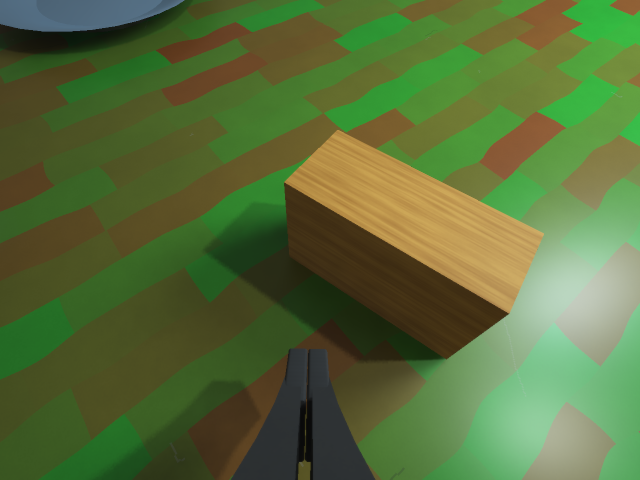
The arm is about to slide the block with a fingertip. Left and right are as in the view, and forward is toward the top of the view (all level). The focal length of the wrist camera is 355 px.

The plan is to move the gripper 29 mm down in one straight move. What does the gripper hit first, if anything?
Nothing

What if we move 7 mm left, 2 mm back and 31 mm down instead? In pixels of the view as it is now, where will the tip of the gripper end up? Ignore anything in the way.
(289, 395)
